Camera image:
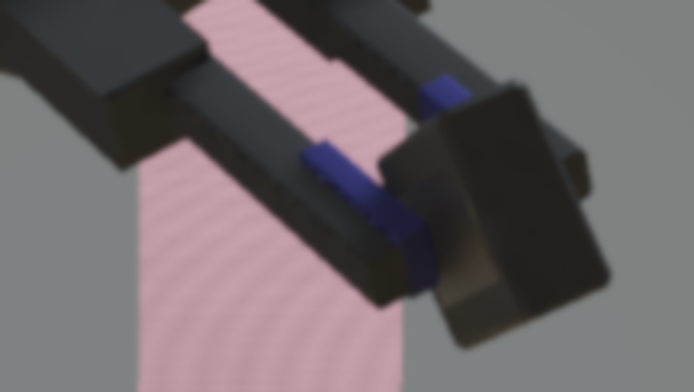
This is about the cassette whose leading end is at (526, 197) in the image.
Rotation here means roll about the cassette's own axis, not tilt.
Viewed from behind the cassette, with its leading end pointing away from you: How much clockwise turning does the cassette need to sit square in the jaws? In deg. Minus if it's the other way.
4.6
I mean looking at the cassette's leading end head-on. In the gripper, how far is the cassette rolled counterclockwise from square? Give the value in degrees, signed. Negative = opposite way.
-4.6
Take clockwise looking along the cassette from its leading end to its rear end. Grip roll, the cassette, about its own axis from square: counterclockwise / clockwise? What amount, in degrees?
Clockwise, 4.6°
